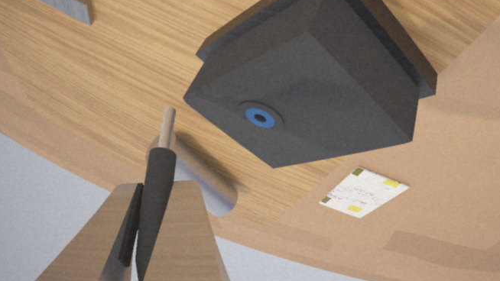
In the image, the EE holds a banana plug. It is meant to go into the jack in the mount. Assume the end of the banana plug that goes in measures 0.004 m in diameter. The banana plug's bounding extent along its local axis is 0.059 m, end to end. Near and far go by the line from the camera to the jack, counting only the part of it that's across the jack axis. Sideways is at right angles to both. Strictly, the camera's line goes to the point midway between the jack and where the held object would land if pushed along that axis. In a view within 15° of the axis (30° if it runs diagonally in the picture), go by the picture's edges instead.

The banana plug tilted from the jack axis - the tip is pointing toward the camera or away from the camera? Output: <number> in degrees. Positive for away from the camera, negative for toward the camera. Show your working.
If it were straight, the banana plug would be seen about 66° from end-on
It's seen about 53° from end-on
Its rear end leans 66 - 53 = 13° toward the camera, so its tip points away from the camera
=> +13
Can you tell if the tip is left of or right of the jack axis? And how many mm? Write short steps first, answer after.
Tip at (170, 109), jack at (260, 118)
Gap along the axis ≈ 8.4 mm
Pushed straight in, it lands at (182, 90)
Its miss has a component of 82.3 px left
Scale that way ≈ 2.9 px/mm
Offset = 82.3 / 2.9 = 28.4 mm
=> left, 28.4 mm
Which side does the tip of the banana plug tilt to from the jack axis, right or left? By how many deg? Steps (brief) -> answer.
Tip at (170, 109)
30 mm back along its center line: (158, 189)
If it were straight, that would be at (129, 185)
The difference has a component of 29.4 px right
At about 3.27 px/mm, that's 29.4 / 3.27 = 9.0 mm
Its rear end leans asin(9.0 / 30) = 17° that way, so its tip points left
=> left, 17°
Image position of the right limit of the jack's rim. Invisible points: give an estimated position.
(265, 121)
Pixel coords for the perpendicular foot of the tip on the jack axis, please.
(251, 138)
